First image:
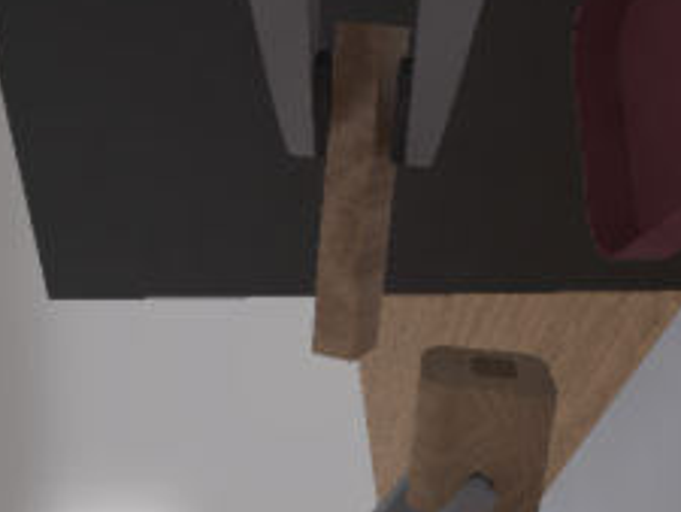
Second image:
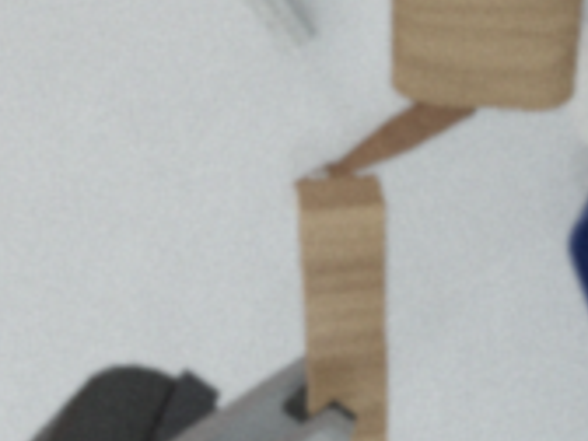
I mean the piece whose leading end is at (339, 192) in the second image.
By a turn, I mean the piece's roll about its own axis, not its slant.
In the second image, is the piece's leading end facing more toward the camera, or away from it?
toward
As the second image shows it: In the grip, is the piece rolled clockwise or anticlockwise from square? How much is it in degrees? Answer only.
19 deg anticlockwise
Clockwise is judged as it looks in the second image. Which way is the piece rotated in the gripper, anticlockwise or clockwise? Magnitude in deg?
19 deg anticlockwise
